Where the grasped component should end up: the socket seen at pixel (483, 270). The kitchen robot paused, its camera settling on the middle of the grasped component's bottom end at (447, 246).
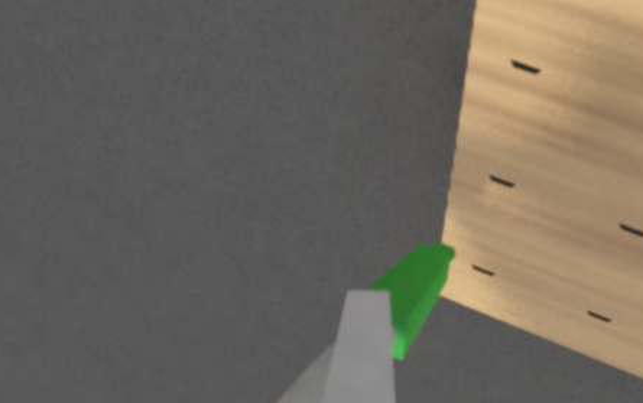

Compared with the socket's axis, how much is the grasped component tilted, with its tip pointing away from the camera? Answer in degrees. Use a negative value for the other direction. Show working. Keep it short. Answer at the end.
If it were straight, the grasped component would be seen about 50° from end-on
It's seen about 40° from end-on
Its tail end leans 50 - 40 = 10° toward the camera, so its tip points away from the camera
Final answer: 10
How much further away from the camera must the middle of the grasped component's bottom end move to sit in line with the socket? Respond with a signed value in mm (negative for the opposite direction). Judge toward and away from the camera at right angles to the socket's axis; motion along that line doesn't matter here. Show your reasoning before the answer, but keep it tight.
Tip at (447, 246), socket at (483, 270)
Gap along the axis ≈ 19.6 mm
Pushed straight in, it lands at (487, 181)
Its miss has a component of 79.6 px toward the camera
Scale that way ≈ 3.24 px/mm
Offset = 79.6 / 3.24 = 24.6 mm
Final answer: 24.6
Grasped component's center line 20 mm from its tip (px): (396, 307)
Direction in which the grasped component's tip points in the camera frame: [0.41, -0.50, 0.76]
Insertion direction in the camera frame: [0.40, -0.66, 0.64]
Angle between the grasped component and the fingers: 29°
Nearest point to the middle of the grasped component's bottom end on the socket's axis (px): (447, 335)
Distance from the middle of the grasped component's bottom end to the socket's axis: 26.0 mm
